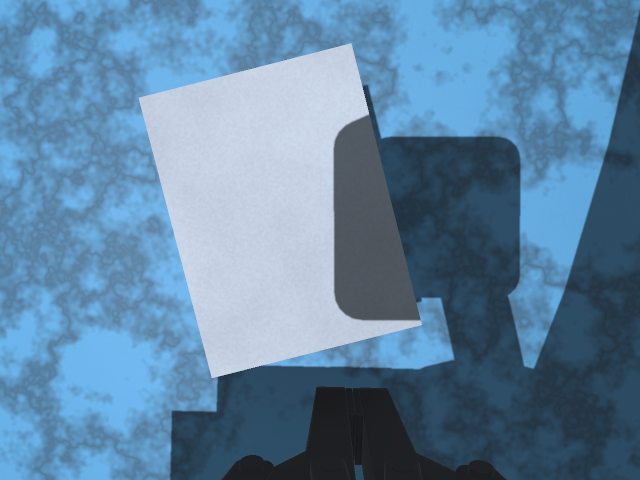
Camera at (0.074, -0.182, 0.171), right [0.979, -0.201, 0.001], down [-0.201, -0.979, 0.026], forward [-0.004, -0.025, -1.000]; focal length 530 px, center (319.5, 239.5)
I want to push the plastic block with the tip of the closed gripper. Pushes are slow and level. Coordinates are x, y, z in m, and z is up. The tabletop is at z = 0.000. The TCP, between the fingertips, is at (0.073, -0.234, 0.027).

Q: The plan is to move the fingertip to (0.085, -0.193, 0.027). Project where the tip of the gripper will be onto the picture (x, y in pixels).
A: (365, 256)

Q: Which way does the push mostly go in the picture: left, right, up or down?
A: up

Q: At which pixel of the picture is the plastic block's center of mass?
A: (287, 214)

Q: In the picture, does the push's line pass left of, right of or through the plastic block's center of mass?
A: Right of it

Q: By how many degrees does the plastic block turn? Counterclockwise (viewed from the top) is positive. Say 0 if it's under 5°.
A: 15

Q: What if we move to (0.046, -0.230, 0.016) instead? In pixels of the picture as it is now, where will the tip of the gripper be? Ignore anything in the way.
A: (259, 402)
